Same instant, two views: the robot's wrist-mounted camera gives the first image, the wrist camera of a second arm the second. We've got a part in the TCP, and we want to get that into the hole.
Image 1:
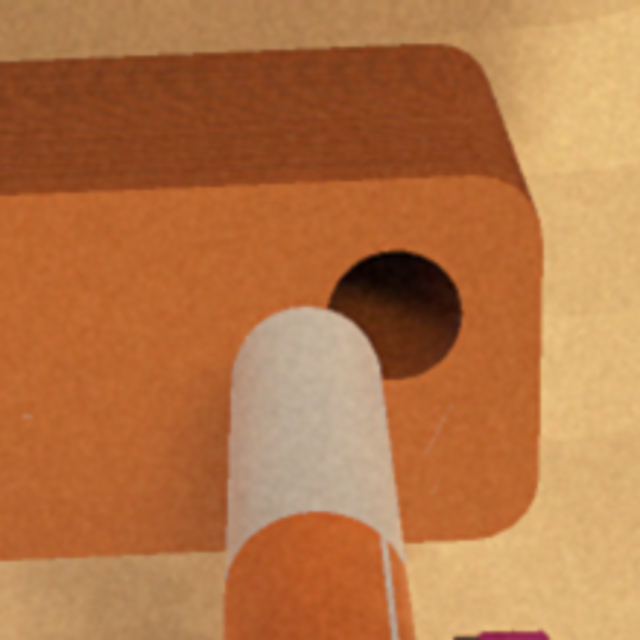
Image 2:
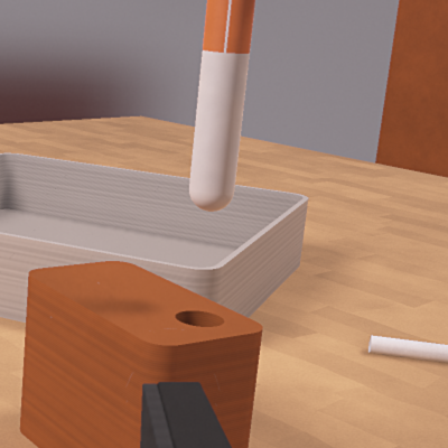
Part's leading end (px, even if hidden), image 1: [305, 355]
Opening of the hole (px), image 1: [394, 316]
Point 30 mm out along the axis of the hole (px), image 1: [414, 446]
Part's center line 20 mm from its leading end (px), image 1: [310, 457]
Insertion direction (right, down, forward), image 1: [-0.03, -0.51, 0.86]
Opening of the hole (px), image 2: [199, 318]
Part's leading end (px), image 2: [209, 210]
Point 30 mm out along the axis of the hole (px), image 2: [211, 206]
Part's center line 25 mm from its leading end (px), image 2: [219, 116]
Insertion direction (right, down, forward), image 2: [-0.05, 0.96, 0.26]
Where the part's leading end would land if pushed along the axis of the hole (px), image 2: [199, 305]
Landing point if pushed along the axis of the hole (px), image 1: [299, 249]
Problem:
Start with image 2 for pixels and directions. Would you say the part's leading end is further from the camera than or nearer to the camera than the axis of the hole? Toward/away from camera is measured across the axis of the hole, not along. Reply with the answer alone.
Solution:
Further
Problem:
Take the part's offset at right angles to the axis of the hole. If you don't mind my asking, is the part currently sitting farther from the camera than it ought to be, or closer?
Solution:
farther
